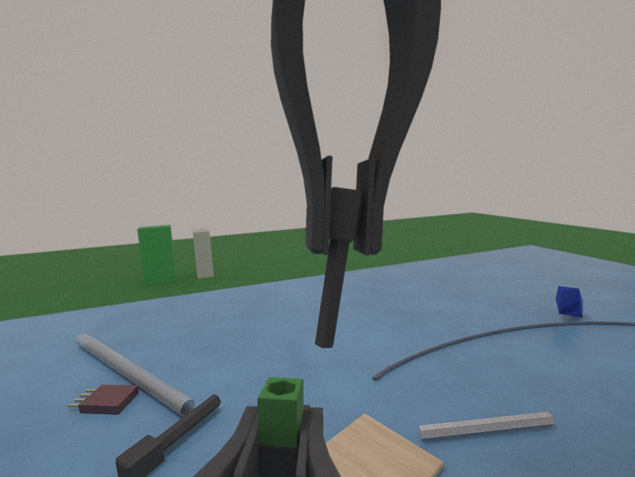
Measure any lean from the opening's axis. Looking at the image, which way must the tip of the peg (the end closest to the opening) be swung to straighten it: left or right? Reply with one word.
right
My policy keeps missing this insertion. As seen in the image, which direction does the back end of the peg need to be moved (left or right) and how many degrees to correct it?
Left, 8 degrees
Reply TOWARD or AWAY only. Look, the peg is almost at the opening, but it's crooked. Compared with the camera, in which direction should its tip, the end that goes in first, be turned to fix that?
TOWARD
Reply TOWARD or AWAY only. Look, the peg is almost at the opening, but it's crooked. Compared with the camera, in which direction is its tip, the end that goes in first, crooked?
AWAY
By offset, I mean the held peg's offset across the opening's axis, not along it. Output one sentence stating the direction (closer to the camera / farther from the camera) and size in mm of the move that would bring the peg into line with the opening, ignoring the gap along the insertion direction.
Move it 32.9 mm closer to the camera.
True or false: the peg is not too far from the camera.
False
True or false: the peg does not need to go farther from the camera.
True
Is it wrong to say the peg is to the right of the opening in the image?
No
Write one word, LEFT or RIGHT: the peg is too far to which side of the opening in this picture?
RIGHT
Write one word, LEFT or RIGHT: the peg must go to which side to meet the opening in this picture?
LEFT
